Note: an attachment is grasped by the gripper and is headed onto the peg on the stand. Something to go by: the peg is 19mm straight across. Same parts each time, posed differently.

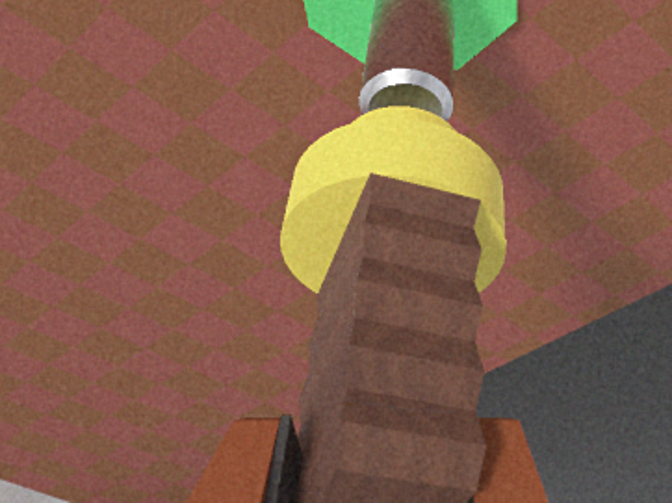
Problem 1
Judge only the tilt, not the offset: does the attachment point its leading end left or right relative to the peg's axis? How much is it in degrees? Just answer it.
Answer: 0 degrees

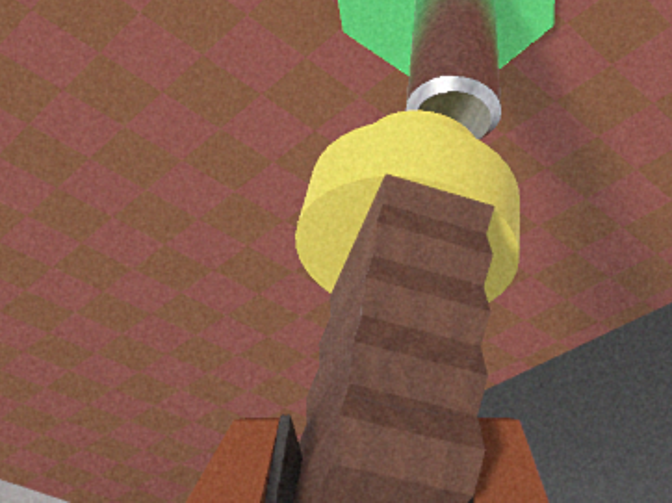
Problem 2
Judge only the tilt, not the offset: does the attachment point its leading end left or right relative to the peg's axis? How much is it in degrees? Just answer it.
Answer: 4 degrees right

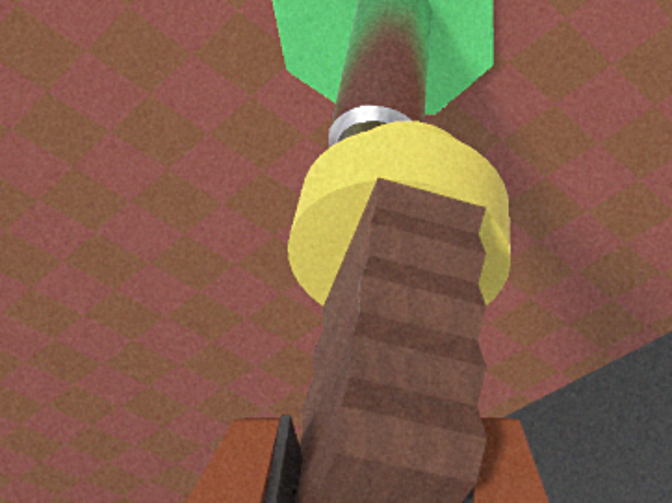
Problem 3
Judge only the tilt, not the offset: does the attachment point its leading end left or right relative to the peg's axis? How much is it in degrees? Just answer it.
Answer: 1 degree right
